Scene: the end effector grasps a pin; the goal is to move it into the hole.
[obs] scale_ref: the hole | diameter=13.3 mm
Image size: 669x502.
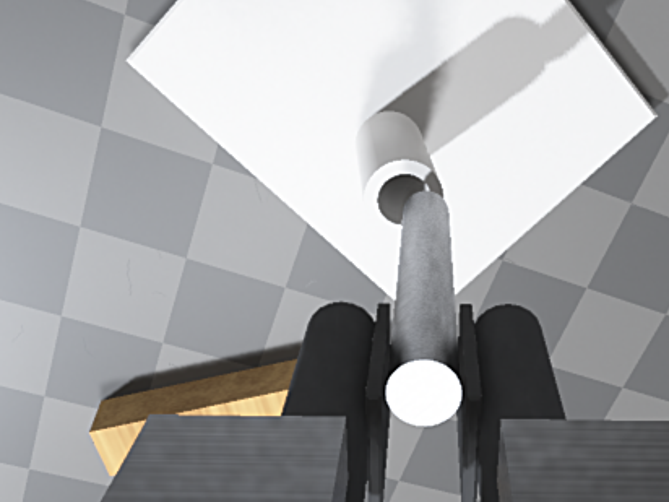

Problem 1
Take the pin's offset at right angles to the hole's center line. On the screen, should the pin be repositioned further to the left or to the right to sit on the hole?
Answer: It should be repositioned further to the left.

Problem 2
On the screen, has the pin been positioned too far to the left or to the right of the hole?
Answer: It has been positioned too far to the right.

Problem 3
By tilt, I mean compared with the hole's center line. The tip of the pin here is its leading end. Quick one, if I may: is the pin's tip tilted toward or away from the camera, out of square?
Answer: Away

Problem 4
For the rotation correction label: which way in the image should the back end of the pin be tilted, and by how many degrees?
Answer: Right, 6°

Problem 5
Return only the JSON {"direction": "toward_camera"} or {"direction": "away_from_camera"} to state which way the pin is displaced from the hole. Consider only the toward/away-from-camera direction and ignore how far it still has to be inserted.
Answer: {"direction": "away_from_camera"}

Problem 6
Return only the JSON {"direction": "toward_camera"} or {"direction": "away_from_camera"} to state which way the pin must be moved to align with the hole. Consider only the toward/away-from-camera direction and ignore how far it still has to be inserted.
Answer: {"direction": "toward_camera"}

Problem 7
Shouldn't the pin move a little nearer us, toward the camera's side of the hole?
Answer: Yes
